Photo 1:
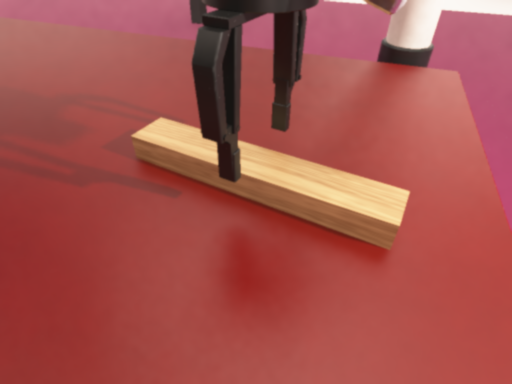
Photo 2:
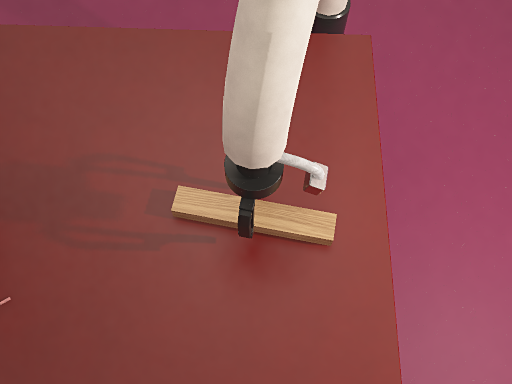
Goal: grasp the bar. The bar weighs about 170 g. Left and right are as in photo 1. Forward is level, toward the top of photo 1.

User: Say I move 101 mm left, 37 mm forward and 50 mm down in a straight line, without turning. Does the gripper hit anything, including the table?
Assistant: Yes.
